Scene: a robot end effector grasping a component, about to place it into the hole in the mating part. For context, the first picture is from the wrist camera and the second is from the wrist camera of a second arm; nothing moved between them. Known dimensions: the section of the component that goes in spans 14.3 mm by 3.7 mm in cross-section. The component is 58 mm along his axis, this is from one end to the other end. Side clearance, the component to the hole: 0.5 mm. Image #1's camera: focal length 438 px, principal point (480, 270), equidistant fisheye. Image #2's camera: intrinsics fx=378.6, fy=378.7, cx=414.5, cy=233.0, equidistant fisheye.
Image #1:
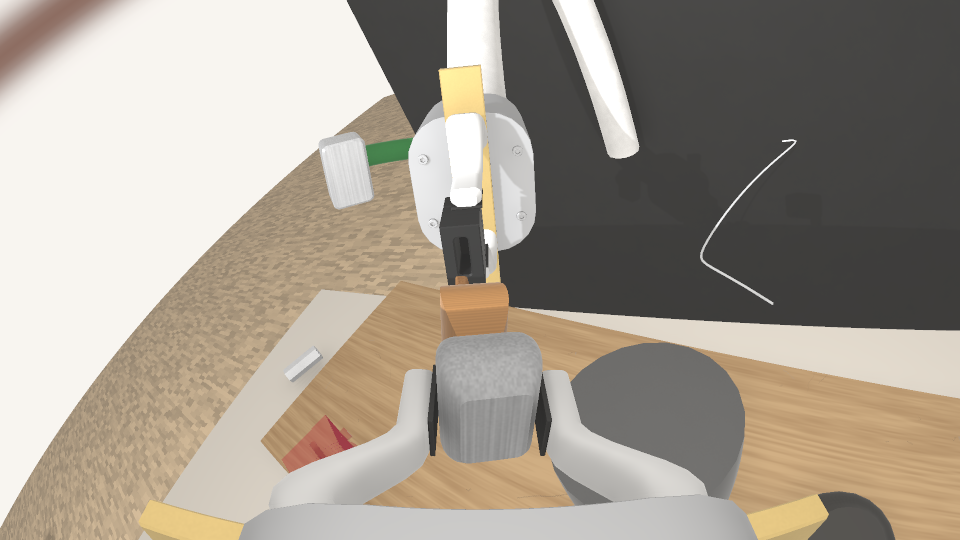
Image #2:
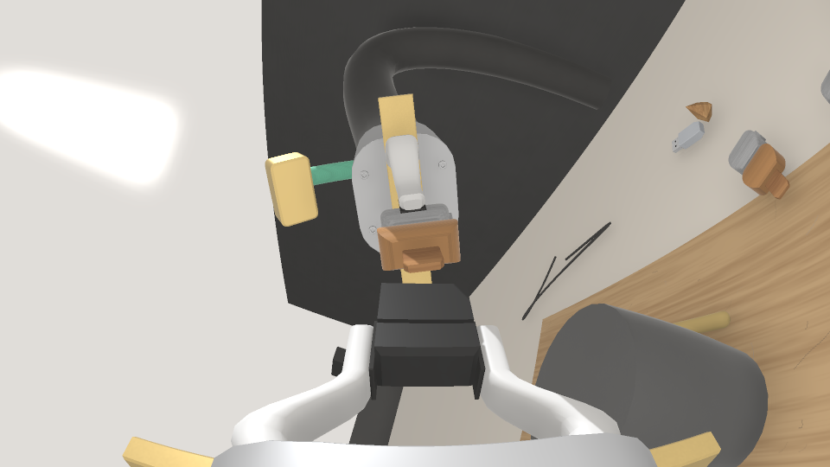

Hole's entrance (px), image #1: (463, 257)
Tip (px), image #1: (460, 291)
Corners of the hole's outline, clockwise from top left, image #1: (453, 238), (467, 237), (472, 275), (459, 275)
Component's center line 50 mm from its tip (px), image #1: (488, 406)
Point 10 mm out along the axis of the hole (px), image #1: (461, 272)
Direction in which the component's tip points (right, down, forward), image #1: [-0.16, -0.47, 0.86]
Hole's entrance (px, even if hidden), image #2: (423, 302)
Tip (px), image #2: (424, 267)
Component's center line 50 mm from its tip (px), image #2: (416, 229)
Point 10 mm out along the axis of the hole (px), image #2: (422, 283)
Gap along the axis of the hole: 19.5 mm
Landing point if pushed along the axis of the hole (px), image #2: (426, 301)
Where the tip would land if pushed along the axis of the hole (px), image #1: (462, 259)
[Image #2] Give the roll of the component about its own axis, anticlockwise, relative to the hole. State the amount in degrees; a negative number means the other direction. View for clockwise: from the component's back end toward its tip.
-7
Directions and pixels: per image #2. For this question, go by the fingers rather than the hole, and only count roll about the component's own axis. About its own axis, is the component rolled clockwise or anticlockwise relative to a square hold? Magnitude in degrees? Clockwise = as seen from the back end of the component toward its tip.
0 degrees
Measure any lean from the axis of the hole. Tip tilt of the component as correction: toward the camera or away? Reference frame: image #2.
As correction, the tip should be tilted 10° away from the camera.
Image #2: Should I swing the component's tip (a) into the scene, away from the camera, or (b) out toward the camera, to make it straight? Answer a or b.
a
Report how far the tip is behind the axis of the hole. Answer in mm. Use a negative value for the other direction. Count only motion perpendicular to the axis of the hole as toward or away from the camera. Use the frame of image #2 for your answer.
-0.2
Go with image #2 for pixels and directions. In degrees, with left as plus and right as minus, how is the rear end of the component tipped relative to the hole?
+3°
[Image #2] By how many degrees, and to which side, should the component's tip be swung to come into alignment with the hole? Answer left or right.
3 degrees, left
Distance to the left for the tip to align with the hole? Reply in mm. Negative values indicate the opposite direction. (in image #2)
+1.1
